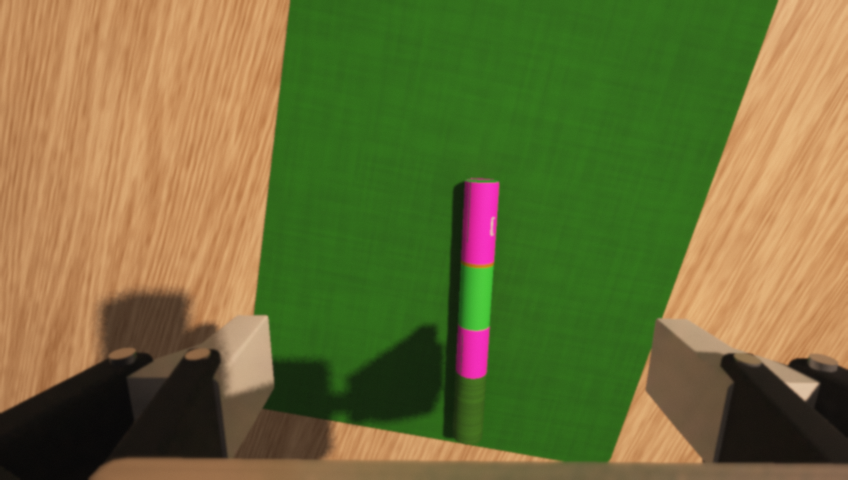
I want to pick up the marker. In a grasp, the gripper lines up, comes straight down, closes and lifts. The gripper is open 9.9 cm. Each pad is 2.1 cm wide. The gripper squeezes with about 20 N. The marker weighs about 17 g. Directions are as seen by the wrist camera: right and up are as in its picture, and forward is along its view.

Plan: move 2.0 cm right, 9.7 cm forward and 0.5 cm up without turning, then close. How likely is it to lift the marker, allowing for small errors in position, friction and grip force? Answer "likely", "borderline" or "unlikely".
unlikely

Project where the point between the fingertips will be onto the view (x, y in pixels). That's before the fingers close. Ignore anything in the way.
(486, 292)

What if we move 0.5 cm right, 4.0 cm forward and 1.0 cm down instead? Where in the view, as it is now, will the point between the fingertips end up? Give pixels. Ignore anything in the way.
(466, 353)

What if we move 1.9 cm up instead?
(460, 282)

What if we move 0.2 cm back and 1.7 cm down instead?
(461, 421)

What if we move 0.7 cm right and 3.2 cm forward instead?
(474, 330)
